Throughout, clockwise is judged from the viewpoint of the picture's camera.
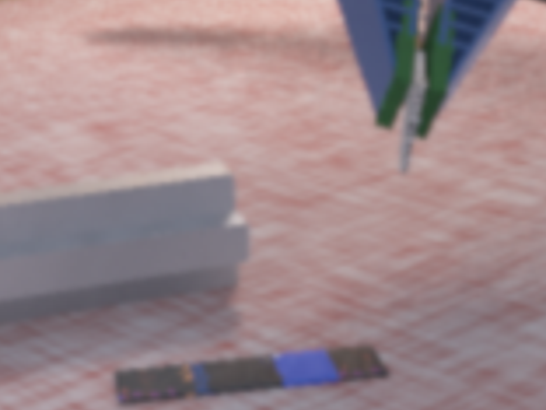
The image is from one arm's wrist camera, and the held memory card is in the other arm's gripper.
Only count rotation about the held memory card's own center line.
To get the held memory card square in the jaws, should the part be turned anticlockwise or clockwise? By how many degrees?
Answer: Clockwise, 9°
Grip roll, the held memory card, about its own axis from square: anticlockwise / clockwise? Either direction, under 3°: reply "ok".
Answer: Anticlockwise
